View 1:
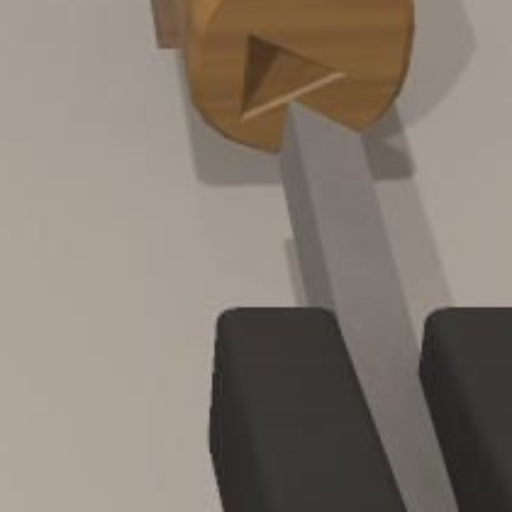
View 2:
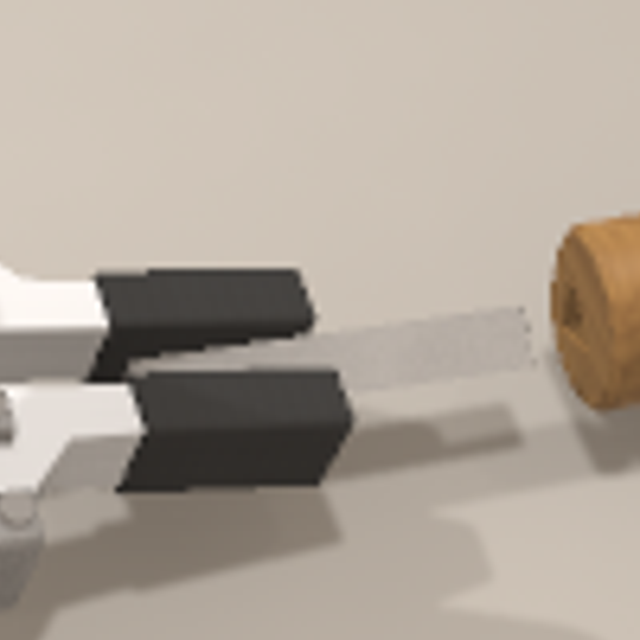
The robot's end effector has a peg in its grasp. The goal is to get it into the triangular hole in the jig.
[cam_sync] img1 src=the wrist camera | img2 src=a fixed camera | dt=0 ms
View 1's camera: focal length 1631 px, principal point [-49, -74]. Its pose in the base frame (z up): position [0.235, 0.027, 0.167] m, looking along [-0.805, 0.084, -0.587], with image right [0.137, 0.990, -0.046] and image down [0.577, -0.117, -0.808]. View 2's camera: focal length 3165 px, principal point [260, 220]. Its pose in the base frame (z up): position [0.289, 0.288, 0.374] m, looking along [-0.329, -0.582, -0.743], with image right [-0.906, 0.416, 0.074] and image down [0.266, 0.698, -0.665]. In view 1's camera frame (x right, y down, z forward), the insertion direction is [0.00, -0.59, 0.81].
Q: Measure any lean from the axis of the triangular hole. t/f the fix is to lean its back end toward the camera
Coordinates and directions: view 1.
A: false
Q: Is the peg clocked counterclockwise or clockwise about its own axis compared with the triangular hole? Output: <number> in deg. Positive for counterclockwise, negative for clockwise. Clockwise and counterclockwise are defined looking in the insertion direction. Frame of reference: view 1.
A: -2.6
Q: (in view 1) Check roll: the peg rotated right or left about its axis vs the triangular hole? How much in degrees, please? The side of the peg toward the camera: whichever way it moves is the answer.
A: right, 2.6°
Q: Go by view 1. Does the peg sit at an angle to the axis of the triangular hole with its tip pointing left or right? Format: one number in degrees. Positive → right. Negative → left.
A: 0.8
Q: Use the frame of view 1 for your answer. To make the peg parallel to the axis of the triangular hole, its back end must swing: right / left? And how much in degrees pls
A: right, 0.8°
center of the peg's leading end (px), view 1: [308, 129]
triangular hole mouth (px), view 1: [277, 76]
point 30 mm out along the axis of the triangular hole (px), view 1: [336, 314]
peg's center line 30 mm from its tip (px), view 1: [367, 379]
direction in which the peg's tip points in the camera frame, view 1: [0.02, -0.56, 0.83]
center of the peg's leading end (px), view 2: [523, 338]
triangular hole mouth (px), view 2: [573, 318]
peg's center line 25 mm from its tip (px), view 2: [341, 365]
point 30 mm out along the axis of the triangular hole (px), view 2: [357, 359]
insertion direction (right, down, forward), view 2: [0.95, -0.17, 0.25]
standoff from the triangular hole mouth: 7.5 mm
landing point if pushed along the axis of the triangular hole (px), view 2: [577, 328]
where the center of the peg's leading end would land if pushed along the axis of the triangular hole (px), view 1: [294, 77]
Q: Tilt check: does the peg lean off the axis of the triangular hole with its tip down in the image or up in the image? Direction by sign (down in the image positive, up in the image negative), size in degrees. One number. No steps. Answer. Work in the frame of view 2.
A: 2.3
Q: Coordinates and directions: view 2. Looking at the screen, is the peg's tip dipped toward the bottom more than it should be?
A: Yes
